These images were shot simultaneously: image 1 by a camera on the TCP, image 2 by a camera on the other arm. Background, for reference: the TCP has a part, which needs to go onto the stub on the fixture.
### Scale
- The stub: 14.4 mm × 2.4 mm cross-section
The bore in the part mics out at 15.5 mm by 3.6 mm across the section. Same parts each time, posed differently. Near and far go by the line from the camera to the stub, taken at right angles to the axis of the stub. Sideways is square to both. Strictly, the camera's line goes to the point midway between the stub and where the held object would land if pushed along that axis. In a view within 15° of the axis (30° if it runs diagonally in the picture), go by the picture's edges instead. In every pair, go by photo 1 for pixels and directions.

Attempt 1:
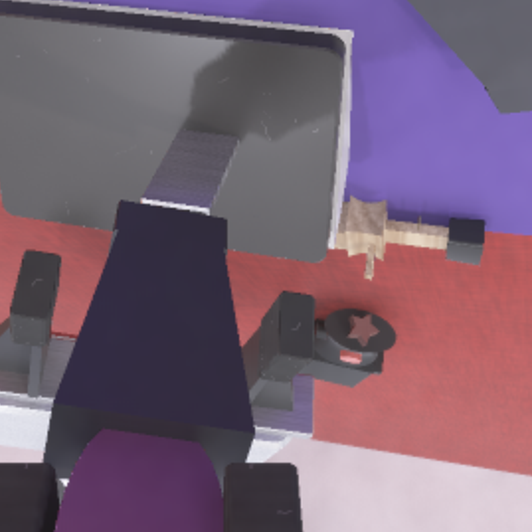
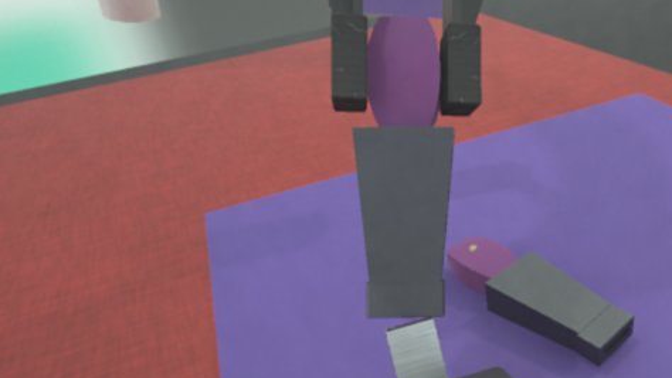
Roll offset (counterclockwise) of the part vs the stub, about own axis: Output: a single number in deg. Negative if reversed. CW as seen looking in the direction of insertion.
-12

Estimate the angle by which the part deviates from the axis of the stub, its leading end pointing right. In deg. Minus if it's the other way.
-12

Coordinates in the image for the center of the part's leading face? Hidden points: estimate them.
[169, 228]

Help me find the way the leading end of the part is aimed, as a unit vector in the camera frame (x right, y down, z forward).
[-0.01, -0.46, 0.89]

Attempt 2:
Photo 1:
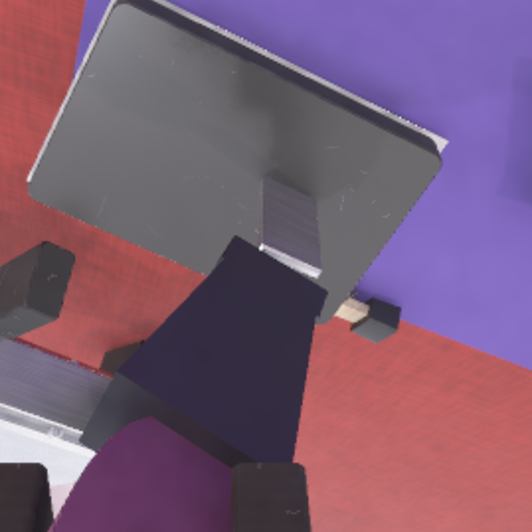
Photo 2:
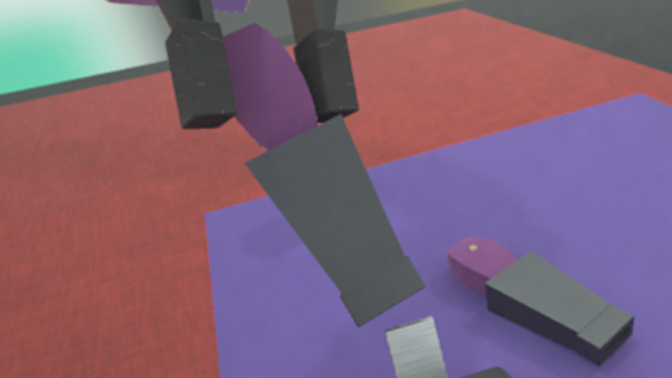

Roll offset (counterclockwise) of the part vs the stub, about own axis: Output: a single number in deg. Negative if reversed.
2

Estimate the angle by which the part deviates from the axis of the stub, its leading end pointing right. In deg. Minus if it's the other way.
13

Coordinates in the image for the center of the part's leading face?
[271, 280]

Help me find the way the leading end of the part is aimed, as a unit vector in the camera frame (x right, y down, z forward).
[0.28, -0.27, 0.92]

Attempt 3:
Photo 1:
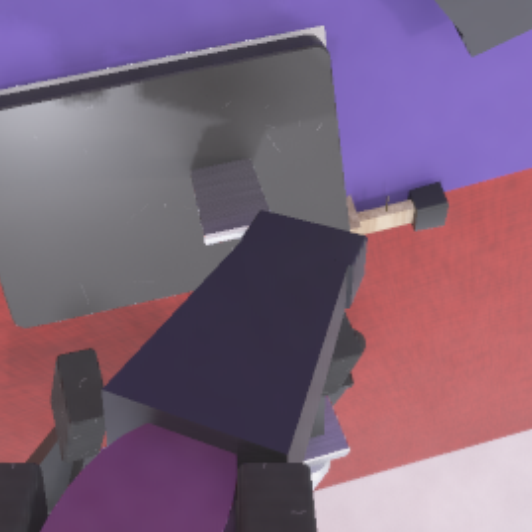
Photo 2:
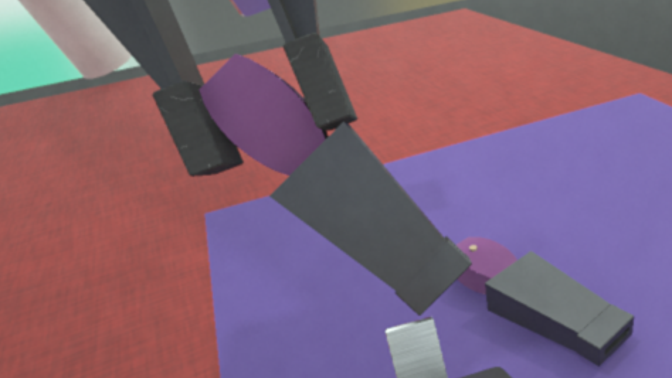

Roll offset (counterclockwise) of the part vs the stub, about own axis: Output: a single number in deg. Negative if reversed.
-9

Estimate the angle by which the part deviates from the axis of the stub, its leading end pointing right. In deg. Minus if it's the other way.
32

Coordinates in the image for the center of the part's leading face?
[311, 242]

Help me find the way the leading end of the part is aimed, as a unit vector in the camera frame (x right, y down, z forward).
[0.39, -0.42, 0.82]

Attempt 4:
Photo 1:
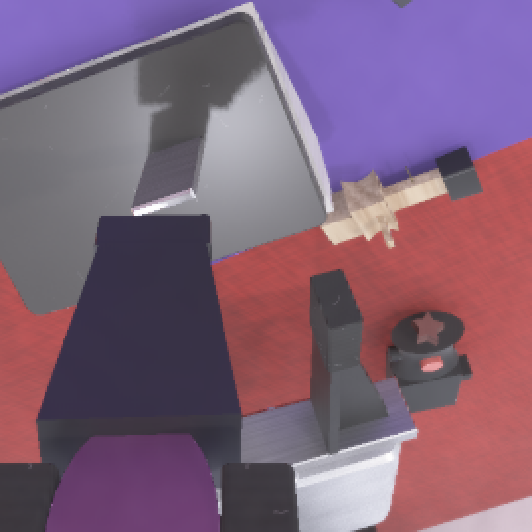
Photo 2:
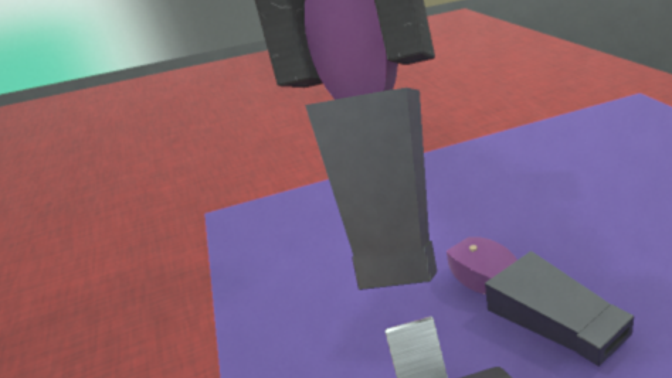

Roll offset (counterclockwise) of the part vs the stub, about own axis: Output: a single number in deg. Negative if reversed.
-22

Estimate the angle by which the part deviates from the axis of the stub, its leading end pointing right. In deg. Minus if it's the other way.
-6

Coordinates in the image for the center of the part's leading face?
[155, 234]

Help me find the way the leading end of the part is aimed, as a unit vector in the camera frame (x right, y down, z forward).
[-0.05, -0.43, 0.90]

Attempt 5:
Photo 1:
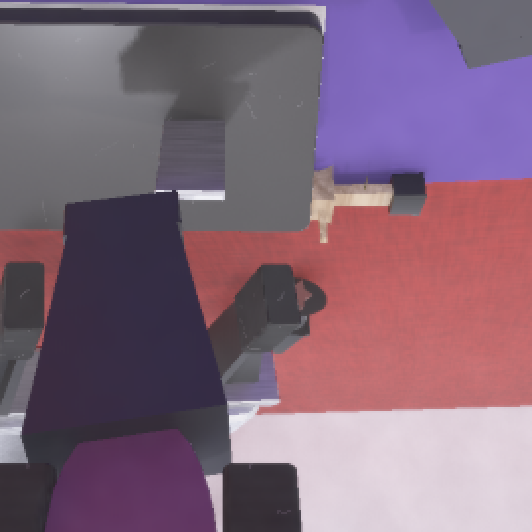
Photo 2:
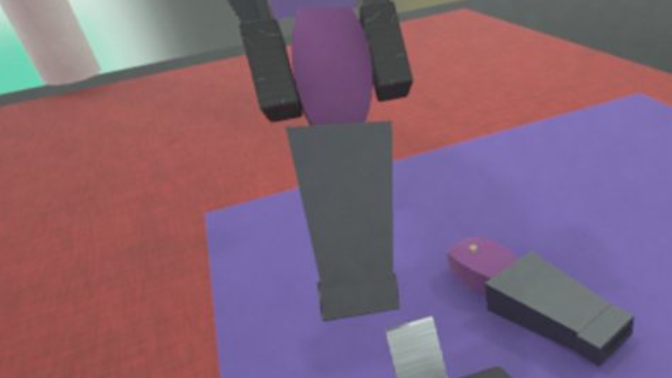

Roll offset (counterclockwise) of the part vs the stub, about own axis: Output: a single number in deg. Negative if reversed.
4

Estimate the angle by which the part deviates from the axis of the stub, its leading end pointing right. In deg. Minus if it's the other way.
-7

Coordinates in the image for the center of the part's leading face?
[124, 215]

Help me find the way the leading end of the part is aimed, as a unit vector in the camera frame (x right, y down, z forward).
[-0.14, -0.51, 0.85]

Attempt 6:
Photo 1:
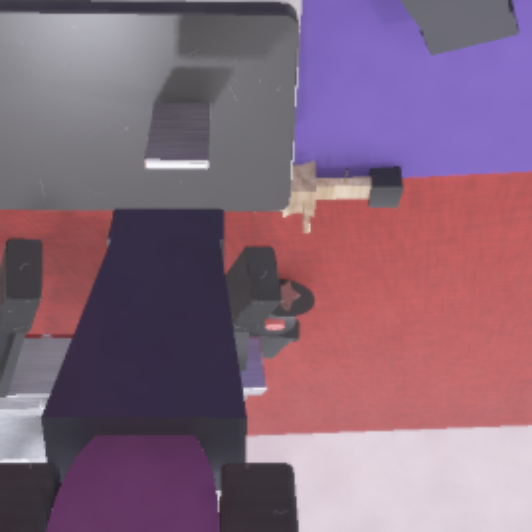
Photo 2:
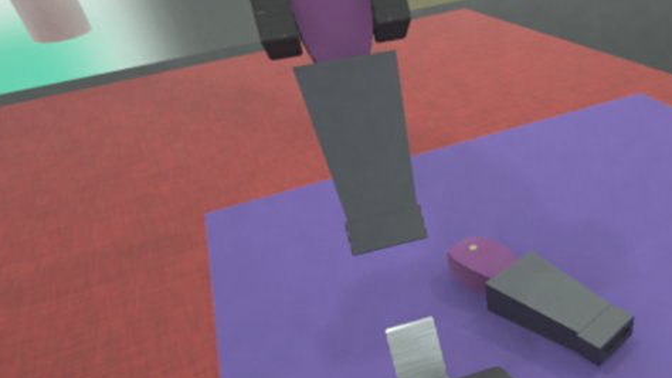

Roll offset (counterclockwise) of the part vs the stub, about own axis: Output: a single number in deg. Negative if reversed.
0

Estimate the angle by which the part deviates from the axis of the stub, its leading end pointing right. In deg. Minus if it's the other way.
0

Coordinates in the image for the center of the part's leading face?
[169, 228]

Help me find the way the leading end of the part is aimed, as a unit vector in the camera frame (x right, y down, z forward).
[-0.01, -0.46, 0.89]
